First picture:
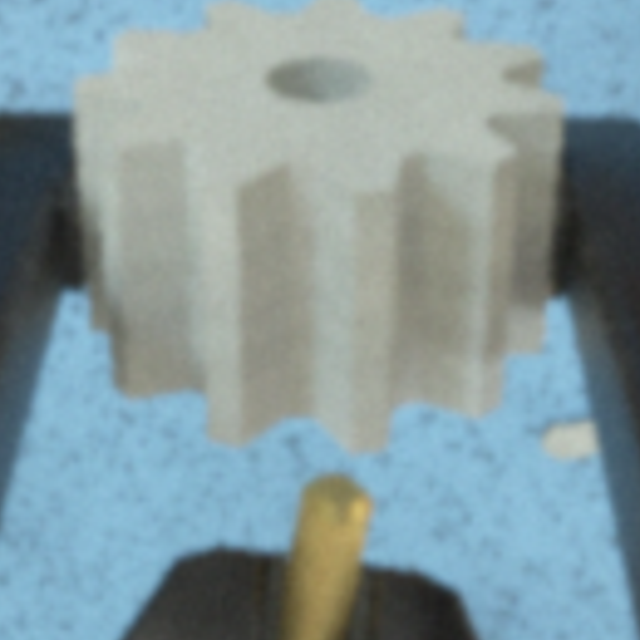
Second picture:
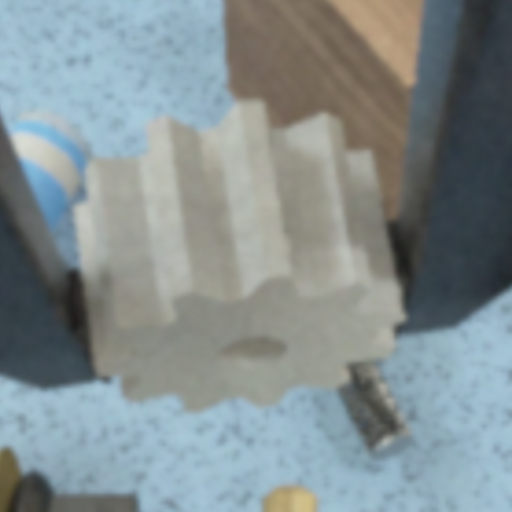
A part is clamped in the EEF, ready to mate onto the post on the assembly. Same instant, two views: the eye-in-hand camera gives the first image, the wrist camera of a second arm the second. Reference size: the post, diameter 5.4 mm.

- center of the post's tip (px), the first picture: (339, 489)
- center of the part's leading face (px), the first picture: (318, 315)
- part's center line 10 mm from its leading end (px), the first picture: (318, 187)
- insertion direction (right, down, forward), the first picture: [-0.17, 0.89, 0.41]
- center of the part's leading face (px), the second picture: (251, 352)
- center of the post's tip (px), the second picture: (290, 490)
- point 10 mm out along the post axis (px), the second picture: (290, 394)
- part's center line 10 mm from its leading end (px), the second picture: (237, 263)
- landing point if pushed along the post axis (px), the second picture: (250, 490)
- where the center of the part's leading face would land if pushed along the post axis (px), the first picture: (285, 482)

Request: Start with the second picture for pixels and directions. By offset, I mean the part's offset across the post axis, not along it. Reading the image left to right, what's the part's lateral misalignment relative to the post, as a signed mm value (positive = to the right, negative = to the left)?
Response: -3.9 mm

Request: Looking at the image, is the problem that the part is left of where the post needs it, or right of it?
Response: It's left of it.

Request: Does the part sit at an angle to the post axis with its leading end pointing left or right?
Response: right

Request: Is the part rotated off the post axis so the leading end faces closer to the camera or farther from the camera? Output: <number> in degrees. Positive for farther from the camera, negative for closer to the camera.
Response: -1
